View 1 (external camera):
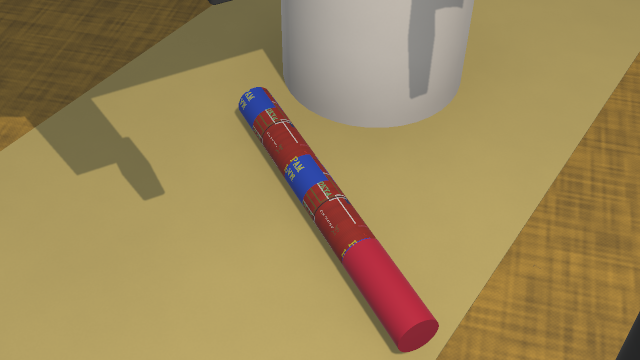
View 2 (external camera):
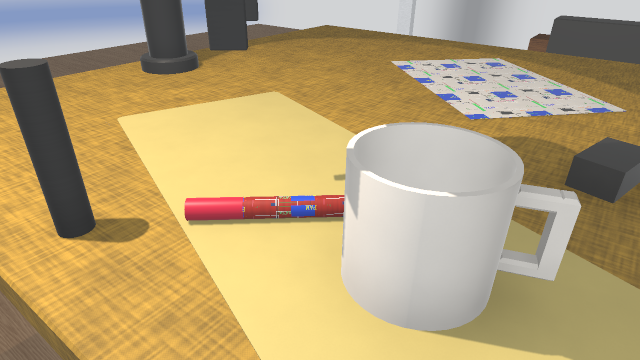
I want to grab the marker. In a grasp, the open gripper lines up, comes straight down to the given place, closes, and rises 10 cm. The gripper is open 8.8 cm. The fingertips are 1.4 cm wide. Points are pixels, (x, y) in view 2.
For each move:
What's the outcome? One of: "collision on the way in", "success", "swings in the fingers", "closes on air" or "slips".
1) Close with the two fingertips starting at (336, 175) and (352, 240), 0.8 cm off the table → collision on the way in
